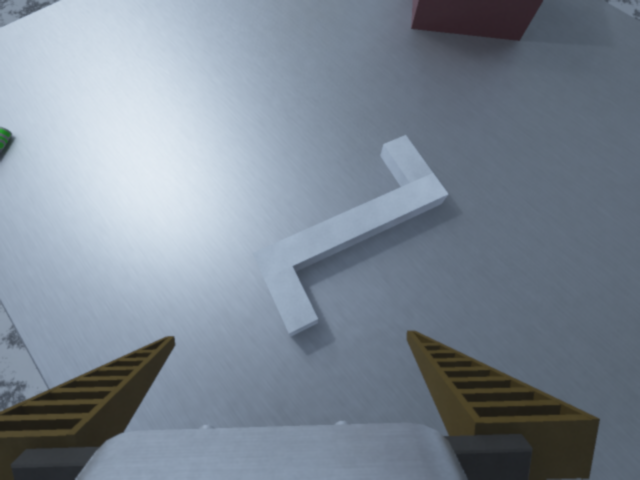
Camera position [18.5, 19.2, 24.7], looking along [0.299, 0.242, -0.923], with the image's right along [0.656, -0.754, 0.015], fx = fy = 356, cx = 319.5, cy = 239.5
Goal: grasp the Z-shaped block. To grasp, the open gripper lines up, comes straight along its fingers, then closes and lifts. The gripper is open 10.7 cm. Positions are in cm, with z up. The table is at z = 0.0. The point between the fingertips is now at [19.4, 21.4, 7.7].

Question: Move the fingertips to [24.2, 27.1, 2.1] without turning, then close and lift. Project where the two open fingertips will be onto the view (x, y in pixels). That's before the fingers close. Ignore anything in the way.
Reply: [203, 239] and [359, 237]

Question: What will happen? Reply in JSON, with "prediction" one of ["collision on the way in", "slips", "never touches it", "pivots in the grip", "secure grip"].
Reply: {"prediction": "never touches it"}
